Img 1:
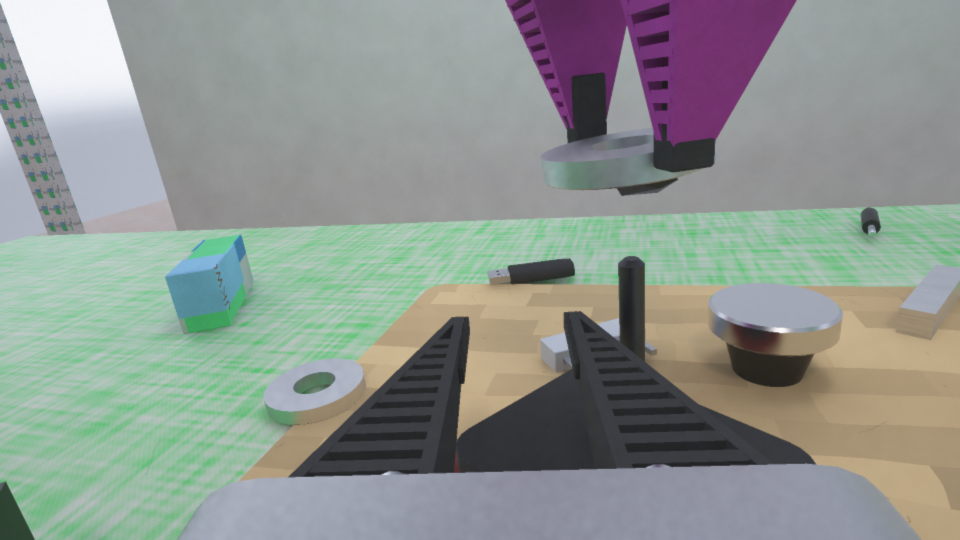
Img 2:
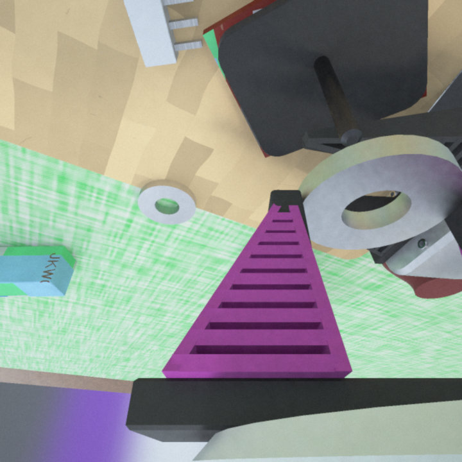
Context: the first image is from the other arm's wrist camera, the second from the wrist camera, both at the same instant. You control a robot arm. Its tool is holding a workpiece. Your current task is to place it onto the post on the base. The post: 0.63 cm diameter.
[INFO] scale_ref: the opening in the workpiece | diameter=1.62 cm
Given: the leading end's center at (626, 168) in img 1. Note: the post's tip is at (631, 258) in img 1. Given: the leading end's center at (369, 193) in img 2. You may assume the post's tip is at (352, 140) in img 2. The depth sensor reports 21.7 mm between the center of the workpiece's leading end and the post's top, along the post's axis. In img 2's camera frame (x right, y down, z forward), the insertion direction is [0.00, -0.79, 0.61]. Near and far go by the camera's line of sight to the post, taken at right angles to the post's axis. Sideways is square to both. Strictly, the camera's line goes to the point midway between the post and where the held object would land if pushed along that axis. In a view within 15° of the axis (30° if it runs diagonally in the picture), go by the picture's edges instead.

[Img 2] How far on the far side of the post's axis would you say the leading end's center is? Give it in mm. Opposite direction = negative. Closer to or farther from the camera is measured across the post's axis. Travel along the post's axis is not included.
0.1
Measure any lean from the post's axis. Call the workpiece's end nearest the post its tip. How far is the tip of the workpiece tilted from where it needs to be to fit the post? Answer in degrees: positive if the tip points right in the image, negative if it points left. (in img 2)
+3°
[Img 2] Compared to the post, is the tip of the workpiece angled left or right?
Right.
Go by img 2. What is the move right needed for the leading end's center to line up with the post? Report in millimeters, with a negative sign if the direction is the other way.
0.9
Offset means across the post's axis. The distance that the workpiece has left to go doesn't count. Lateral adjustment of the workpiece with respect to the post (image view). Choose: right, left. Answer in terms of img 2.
Right
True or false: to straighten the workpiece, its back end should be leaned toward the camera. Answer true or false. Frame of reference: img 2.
true
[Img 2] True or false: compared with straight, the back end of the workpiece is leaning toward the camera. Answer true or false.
false
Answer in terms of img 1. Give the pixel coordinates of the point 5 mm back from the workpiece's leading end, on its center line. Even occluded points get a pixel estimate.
(624, 146)
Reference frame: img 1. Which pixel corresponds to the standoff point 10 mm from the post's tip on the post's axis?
(630, 218)
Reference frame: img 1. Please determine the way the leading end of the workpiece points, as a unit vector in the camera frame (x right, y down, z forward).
[0.18, 0.93, 0.33]
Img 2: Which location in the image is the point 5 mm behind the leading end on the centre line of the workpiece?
(374, 208)
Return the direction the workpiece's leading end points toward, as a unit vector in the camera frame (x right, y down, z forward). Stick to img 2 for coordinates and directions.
[0.01, -0.84, 0.55]
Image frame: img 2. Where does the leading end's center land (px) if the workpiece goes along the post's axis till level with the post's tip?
(349, 142)
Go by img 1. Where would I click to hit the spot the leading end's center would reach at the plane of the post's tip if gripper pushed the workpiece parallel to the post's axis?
(627, 257)
